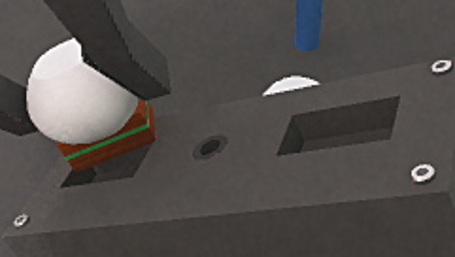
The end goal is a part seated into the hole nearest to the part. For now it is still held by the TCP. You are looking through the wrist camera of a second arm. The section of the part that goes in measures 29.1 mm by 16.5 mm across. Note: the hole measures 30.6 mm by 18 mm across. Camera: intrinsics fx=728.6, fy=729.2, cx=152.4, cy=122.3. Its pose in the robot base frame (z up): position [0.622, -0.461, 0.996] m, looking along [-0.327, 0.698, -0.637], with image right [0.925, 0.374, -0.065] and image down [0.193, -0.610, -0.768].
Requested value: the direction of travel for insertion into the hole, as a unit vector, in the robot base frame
[0.43, 0.00, -0.90]
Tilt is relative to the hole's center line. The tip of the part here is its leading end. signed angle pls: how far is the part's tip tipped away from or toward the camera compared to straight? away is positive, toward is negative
+7°
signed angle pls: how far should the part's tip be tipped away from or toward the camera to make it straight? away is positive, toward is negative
-7°
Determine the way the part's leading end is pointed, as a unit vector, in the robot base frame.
[0.35, 0.09, -0.93]
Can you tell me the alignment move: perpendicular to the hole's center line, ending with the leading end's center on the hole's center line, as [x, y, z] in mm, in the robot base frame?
[0.0, -9.3, 0.0]
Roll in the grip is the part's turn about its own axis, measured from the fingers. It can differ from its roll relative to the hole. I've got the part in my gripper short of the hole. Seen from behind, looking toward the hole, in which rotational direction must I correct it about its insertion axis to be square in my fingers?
Clockwise
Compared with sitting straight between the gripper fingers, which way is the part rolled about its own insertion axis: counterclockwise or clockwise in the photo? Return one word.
counterclockwise
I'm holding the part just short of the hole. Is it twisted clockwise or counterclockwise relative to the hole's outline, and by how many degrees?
Counterclockwise, 24 degrees.
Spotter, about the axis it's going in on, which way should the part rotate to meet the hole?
Clockwise
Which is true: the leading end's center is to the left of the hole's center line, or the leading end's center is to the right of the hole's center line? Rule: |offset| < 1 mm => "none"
Right
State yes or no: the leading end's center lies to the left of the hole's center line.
No
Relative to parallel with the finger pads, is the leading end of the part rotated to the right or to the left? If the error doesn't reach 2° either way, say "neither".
neither
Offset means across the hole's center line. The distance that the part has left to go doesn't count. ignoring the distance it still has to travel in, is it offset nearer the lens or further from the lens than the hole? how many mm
further from the lens, 7 mm
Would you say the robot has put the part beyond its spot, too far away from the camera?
Yes
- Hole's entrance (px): (106, 164)
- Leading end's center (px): (116, 142)
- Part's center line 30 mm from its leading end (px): (72, 72)
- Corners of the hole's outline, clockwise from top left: (83, 153), (155, 139), (133, 177), (58, 188)
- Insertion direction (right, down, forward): [0.46, 0.78, 0.43]
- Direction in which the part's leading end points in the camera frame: [0.42, 0.73, 0.54]
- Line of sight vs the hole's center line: 64°
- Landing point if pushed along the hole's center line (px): (118, 146)
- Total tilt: 7°
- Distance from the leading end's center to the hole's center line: 9 mm
